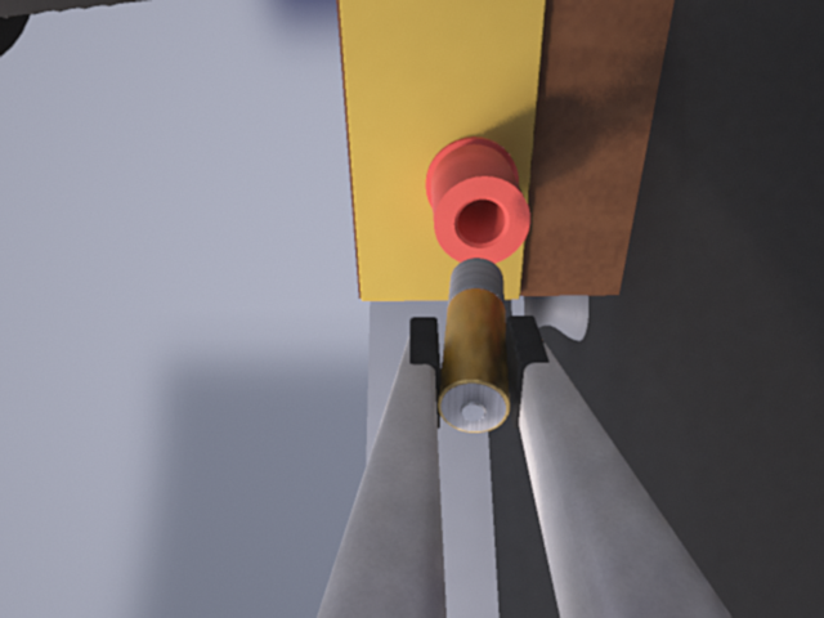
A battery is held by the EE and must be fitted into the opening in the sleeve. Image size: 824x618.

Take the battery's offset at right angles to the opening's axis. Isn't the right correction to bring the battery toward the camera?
Yes
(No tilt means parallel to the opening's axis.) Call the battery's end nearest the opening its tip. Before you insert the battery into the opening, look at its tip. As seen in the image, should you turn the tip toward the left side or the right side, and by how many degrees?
The left side, 6.5 degrees
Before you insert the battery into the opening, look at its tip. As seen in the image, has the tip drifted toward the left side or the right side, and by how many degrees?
The right side, 6.5 degrees
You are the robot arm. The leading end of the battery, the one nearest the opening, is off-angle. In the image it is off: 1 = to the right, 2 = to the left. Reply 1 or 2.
1
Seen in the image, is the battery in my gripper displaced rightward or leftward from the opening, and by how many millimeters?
Leftward, 4.9 mm
